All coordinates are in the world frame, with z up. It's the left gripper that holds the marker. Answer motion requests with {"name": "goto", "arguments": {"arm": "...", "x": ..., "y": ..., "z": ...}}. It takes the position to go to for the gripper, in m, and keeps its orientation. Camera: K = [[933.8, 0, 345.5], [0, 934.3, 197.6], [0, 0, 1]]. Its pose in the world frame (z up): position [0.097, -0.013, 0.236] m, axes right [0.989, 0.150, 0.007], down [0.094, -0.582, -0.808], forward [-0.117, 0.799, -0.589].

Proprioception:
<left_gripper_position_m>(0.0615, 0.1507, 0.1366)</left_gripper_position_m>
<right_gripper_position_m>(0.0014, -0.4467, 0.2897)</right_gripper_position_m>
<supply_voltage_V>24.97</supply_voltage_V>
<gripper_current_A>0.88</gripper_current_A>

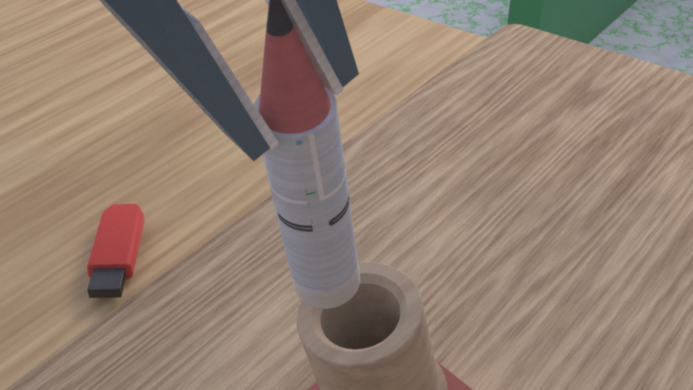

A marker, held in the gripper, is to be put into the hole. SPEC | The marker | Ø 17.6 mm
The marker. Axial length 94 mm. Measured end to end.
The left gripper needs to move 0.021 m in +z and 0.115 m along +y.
{"name": "goto", "arguments": {"arm": "left", "x": 0.0615, "y": 0.2657, "z": 0.1576}}
